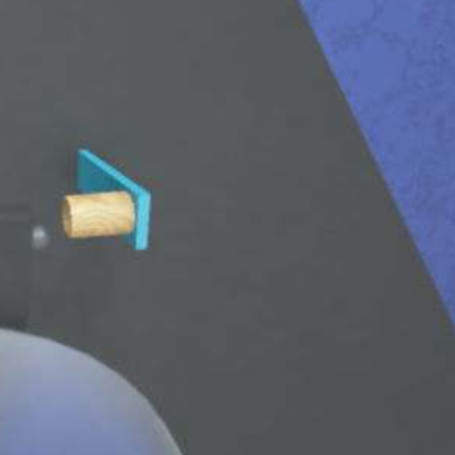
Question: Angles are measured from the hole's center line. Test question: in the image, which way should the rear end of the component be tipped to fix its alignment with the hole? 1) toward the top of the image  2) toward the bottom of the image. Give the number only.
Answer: 1
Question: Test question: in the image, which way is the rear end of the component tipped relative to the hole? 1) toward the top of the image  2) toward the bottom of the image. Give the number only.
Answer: 2
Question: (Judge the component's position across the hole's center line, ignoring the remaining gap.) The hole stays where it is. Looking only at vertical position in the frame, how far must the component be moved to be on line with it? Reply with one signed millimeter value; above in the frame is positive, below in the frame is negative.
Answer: +7 mm
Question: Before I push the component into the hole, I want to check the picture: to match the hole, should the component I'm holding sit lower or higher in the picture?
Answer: higher
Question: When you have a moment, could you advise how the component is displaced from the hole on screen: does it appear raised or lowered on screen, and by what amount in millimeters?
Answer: Lowered, 7 mm
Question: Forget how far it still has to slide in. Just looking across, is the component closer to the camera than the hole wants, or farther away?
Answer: farther away
